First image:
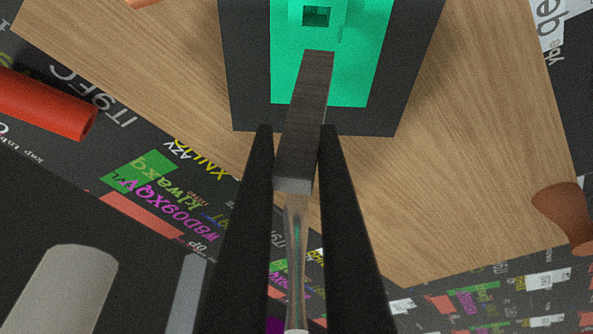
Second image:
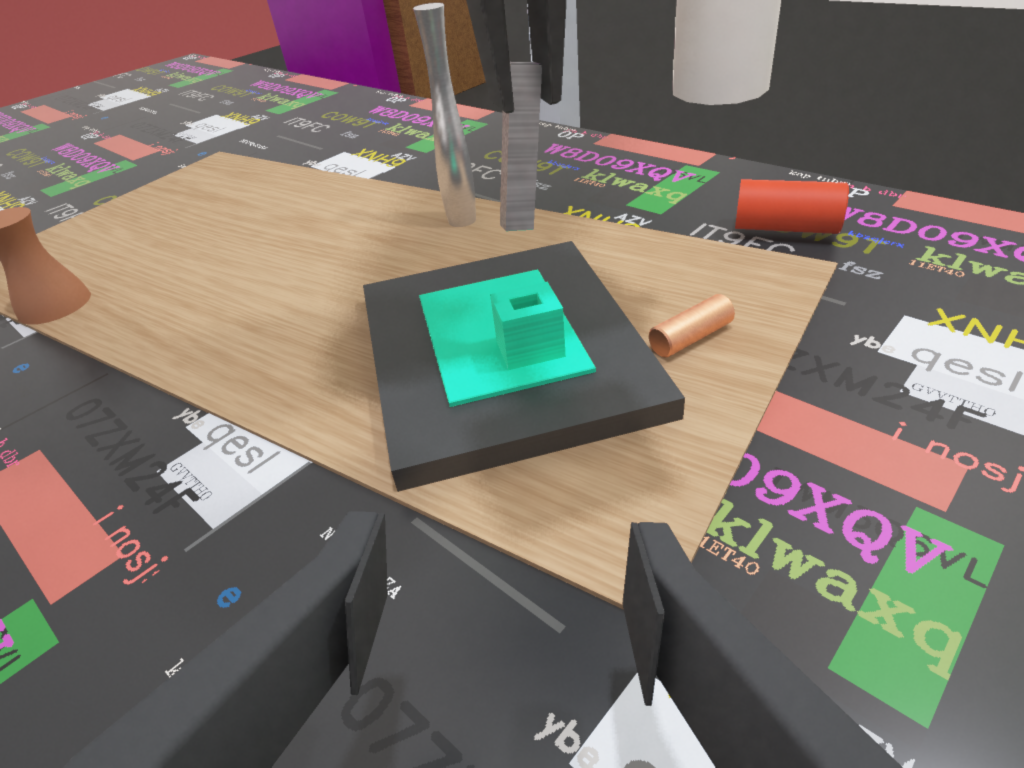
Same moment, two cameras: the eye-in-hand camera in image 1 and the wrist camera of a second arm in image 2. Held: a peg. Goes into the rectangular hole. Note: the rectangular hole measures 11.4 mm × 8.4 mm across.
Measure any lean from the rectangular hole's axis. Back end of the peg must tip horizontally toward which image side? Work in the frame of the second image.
Left

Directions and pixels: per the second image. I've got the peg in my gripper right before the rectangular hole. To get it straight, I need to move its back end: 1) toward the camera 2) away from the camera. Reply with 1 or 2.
1

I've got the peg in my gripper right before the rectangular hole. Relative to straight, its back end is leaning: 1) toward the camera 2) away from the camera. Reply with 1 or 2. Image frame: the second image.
2

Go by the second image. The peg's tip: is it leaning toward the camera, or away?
toward

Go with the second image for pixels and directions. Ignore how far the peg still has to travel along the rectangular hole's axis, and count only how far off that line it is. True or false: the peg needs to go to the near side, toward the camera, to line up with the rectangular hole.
True

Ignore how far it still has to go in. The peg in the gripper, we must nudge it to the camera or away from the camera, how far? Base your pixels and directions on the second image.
To the camera, 2.9 mm.

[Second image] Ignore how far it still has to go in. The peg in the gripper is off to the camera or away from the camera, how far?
Away from the camera, 2.9 mm.
